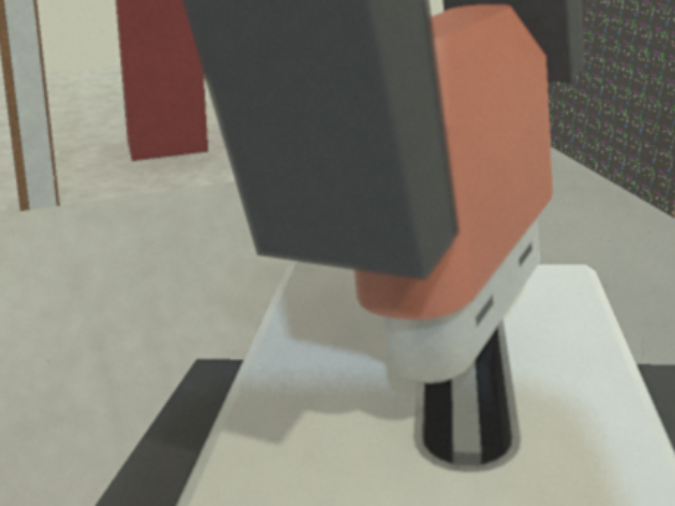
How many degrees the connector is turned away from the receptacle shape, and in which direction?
24° clockwise

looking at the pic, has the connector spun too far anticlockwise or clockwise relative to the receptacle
clockwise

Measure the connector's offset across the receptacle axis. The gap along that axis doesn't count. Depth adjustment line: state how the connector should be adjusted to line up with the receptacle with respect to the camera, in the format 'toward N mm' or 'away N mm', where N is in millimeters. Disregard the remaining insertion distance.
toward 2 mm

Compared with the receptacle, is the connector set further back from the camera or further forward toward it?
Further back

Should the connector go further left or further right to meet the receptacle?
left

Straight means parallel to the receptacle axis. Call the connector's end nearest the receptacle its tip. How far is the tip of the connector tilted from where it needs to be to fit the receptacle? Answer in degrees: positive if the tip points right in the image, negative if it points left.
+5°

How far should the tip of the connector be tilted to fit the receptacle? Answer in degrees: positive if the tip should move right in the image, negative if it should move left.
-5°

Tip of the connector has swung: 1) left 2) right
2
